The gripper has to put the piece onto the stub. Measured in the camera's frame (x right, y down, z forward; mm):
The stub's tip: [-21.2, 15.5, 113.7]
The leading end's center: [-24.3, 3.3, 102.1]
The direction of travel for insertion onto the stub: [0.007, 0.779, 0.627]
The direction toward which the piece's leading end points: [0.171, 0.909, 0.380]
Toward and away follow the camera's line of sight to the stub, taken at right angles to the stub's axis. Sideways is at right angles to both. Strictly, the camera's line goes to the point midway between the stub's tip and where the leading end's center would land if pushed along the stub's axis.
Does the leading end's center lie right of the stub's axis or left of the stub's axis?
left
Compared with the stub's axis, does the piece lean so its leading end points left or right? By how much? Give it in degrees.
right, 5°
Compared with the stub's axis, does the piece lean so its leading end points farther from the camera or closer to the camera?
closer
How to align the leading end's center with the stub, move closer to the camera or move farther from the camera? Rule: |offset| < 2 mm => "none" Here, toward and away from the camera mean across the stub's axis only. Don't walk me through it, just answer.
none
